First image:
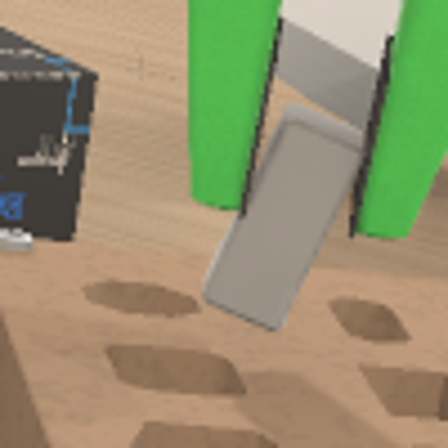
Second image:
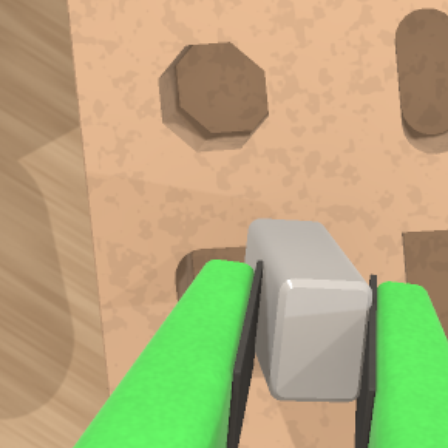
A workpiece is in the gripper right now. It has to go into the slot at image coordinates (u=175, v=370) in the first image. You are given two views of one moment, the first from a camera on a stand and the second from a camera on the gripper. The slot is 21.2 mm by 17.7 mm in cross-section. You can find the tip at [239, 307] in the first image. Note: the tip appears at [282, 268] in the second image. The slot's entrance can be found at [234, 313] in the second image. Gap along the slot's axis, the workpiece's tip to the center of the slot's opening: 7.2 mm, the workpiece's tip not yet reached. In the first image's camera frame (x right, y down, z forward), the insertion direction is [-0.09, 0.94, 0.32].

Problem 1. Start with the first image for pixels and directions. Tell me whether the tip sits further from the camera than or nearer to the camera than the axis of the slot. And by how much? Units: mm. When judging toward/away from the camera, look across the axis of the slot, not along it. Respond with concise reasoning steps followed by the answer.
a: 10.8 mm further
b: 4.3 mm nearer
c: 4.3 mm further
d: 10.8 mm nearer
The first image: tip at [239, 307], slot at [175, 370]
The second image: tip at [282, 268], slot at [234, 313]
Let g be the gap along the axis, d the offset away from the first image's camera, and s the offset to the right in the first image
s ≈ 7.2 mm
In the first image it looks 9.9 mm out along the axis: 0.96 g + 0.28 d = 9.9
In the second image it looks -8.4 mm out along the axis: 0.4 g - 0.88 d - 0.24 s = -8.4
Solving: g = 7.2 mm, d = 10.8 mm
Final answer: a
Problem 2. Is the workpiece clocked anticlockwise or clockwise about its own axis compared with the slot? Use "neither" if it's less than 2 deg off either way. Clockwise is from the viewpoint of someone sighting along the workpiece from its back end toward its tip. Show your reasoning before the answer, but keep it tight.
Across its tip, its midline runs from [205, 292] to [273, 322]
Matched to the slot, that would run from [206, 294] to [272, 320]
So it's rolled about 12° clockwise
Final answer: Clockwise
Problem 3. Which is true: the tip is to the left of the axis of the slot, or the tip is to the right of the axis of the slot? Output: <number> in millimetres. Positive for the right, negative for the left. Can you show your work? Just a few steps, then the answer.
Tip at [239, 307], slot at [175, 370]
Gap along the axis ≈ 7.2 mm
Pushed straight in, it lands at [231, 356]
Its miss has a component of 53.3 px to the right
Scale that way ≈ 7.36 px/mm
Offset = 53.3 / 7.36 = 7.2 mm
Final answer: 7.2
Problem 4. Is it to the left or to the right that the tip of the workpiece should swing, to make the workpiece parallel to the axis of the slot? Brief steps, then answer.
Tip at [239, 307]
20 mm back along its center line: [302, 177]
If it were straight, that would be at [262, 168]
The difference has a component of 41.3 px to the right
At about 7.43 px/mm, that's 41.3 / 7.43 = 5.6 mm
Its back end leans asin(5.6 / 20) = 16° that way, so its tip points to the left
Final answer: Right
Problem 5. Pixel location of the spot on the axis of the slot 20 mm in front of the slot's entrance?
[197, 230]
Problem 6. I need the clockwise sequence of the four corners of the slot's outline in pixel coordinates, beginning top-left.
[101, 341], [227, 353], [252, 400], [121, 387]
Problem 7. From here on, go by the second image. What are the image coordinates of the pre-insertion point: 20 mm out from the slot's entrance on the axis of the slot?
[211, 370]
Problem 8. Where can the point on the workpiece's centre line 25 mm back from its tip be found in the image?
[317, 333]
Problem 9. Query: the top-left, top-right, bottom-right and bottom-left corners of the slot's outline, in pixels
[172, 250], [284, 244], [296, 376], [185, 380]
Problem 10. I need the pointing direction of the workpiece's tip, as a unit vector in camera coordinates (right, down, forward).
[-0.18, -0.05, 0.98]
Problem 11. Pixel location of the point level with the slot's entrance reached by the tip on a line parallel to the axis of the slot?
[287, 252]
